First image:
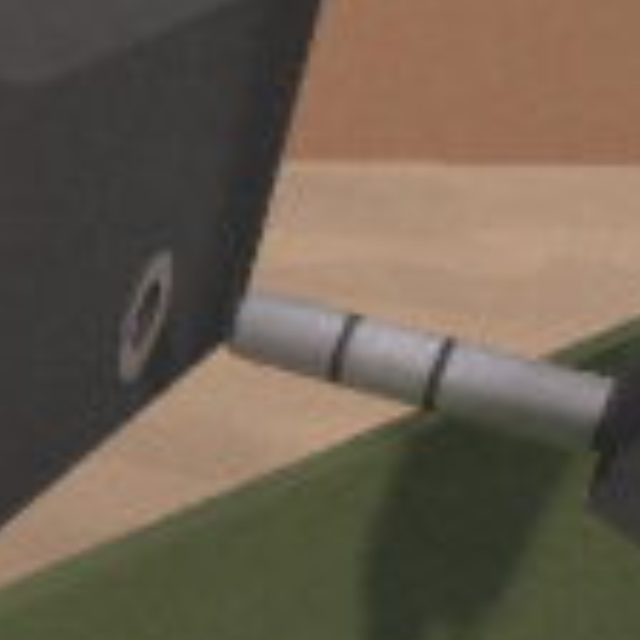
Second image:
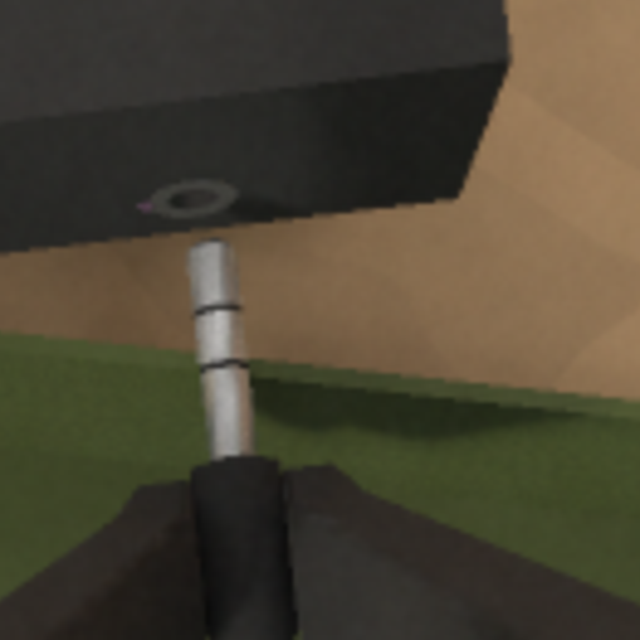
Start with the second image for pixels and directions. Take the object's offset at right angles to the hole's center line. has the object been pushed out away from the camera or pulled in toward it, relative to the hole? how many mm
pulled in toward the camera, 1.3 mm

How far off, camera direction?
1.3 mm too close to the camera.

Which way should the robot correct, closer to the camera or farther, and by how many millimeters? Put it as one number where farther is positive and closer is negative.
+1.3 mm

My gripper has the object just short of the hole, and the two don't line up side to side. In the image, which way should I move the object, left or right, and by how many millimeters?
Left, 1.7 mm

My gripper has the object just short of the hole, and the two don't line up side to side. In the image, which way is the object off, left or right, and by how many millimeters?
Right, 1.7 mm
